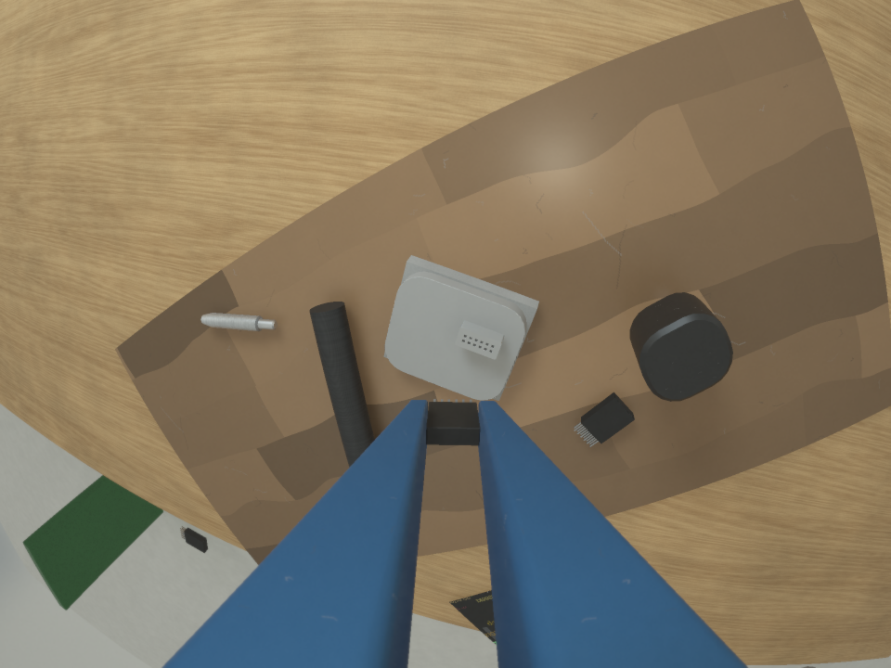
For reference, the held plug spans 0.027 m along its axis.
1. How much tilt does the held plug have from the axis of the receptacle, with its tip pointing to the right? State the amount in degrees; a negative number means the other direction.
-9
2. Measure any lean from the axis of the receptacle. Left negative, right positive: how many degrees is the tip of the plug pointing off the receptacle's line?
-9°
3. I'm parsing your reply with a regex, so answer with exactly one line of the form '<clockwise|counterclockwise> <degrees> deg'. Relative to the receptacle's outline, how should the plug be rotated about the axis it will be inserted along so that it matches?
clockwise 16 deg
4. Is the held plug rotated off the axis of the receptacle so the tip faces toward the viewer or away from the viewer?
away
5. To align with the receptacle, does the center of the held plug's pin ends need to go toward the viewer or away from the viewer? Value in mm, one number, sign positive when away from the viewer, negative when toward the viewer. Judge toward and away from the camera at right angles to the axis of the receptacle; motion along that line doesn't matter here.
-0.8
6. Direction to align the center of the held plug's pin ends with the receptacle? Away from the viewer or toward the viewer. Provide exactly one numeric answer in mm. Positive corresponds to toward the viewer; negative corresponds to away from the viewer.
0.8
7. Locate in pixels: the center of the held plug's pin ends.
[452, 403]
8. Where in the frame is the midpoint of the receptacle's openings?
[478, 343]
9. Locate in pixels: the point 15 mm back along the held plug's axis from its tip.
[452, 420]
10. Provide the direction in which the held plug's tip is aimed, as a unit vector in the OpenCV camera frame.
[0.02, -0.23, 0.97]
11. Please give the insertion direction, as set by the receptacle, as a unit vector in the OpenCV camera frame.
[0.26, -0.44, 0.86]
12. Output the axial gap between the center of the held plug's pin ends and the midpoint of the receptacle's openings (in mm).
45.0
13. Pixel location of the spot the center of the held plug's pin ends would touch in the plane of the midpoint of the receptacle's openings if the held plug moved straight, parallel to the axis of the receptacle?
[477, 345]
